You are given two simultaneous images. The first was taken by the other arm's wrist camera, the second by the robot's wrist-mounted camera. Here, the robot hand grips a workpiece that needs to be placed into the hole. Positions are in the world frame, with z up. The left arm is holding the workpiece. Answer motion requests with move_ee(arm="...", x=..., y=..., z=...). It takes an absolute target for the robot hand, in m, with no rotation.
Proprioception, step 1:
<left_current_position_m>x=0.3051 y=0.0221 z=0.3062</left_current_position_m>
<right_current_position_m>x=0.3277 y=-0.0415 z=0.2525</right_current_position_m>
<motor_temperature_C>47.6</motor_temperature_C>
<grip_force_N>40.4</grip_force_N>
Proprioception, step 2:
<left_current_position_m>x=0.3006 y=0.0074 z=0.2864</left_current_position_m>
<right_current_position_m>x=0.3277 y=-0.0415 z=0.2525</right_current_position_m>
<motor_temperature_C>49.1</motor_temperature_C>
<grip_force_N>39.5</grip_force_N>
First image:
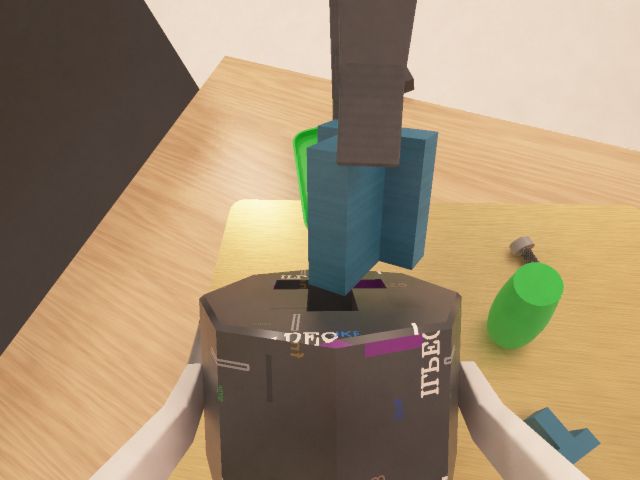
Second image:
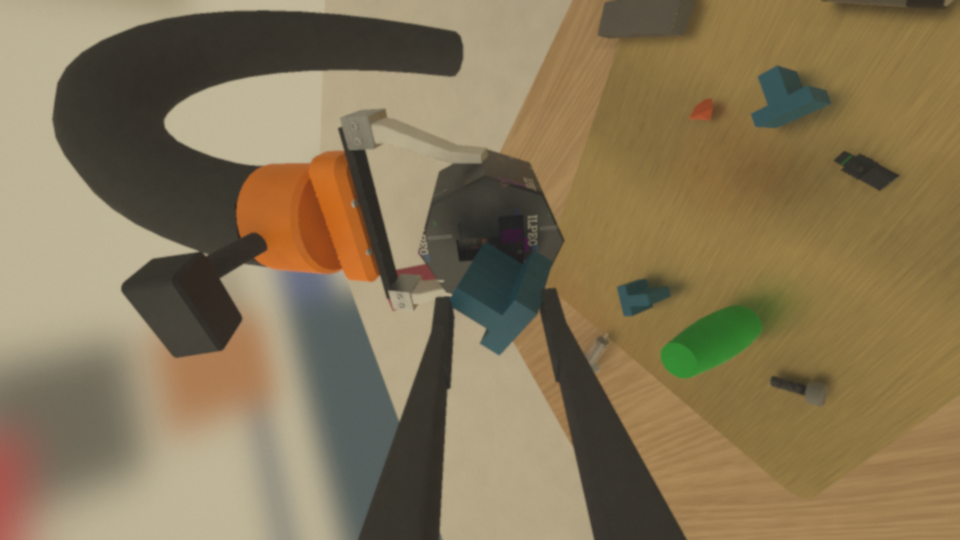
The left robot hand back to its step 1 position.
move_ee(arm="left", x=0.3051, y=0.0221, z=0.3062)
